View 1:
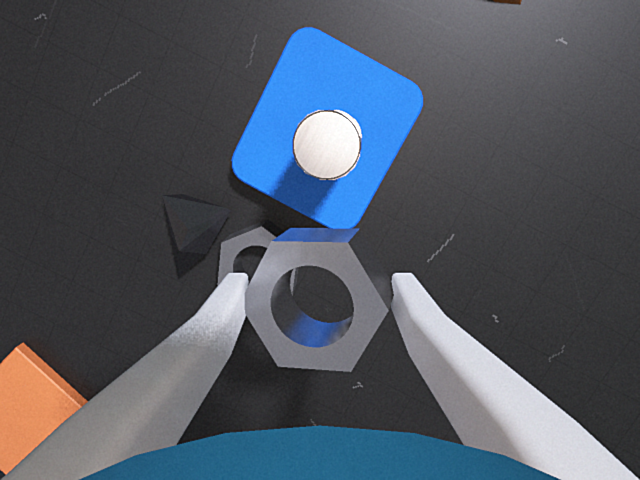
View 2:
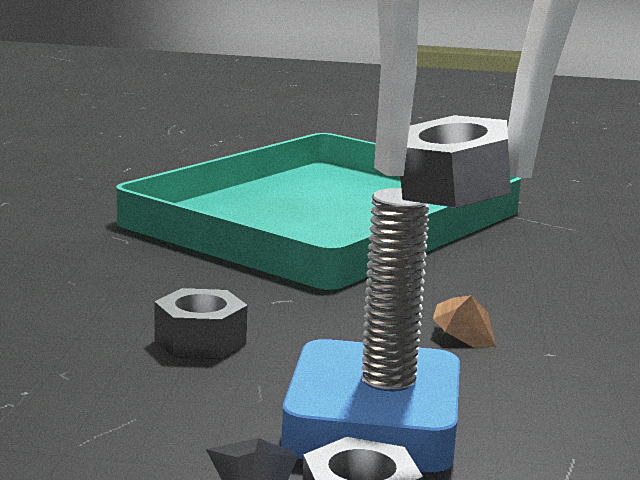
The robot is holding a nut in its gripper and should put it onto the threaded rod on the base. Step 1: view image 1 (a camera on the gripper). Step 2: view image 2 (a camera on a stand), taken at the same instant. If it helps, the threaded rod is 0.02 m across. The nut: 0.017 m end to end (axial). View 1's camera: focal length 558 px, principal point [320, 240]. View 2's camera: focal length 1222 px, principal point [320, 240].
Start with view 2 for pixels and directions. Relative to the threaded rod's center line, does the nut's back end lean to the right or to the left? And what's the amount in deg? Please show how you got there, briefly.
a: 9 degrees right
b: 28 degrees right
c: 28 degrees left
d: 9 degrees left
Leading end at [457, 186]
10 mm back along its center line: [454, 155]
If it were straight, that would be at [459, 154]
The difference has a component of 5.0 px to the left
At about 3.35 px/mm, that's 5.0 / 3.35 = 1.5 mm
Its back end leans asin(1.5 / 10) = 9° that way, so its leading end points to the right
=> d
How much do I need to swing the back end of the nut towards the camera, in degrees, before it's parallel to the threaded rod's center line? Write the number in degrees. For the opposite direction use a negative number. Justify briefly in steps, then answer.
Leading end at [457, 186]
10 mm back along its center line: [454, 155]
If it were straight, that would be at [459, 154]
The difference has a component of 0.6 px nearer to the camera
At about 0.81 px/mm, that's 0.6 / 0.81 = 0.7 mm
Its back end leans asin(0.7 / 10) = 4° that way, so its leading end points further from the camera
=> -4
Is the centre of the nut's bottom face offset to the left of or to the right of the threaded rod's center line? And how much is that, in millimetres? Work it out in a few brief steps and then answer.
Leading end at [457, 186], threaded rod at [400, 195]
Gap along the axis ≈ 13.4 mm
Pushed straight on, it lands at [453, 228]
Its miss has a component of 54.8 px to the right
Scale that way ≈ 3.15 px/mm
Offset = 54.8 / 3.15 = 17.4 mm
=> right, 17.4 mm
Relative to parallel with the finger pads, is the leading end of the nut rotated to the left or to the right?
right
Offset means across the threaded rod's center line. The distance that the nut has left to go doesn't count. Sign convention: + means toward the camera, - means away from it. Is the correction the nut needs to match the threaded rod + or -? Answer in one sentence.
The correction is -.
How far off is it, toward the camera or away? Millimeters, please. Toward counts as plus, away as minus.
+32.3 mm
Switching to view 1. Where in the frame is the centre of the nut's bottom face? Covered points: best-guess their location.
[327, 286]
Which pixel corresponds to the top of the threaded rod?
[326, 145]
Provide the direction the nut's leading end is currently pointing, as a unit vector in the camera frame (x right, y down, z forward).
[0.23, -0.21, 0.95]
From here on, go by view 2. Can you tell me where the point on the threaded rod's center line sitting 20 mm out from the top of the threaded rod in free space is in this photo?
[404, 137]
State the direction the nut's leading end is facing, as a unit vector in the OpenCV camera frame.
[0.11, 0.92, 0.37]
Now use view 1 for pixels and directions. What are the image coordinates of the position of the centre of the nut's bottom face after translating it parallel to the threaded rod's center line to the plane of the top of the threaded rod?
[329, 272]
